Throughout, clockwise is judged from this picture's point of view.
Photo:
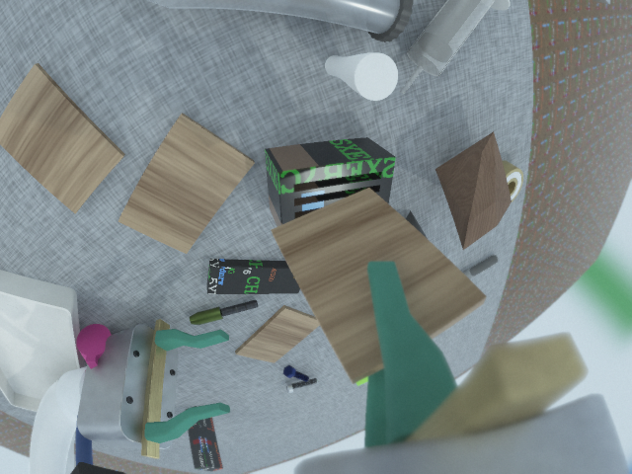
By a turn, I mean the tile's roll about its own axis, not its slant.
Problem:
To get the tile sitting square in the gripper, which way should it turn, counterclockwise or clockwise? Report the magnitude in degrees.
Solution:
13° clockwise
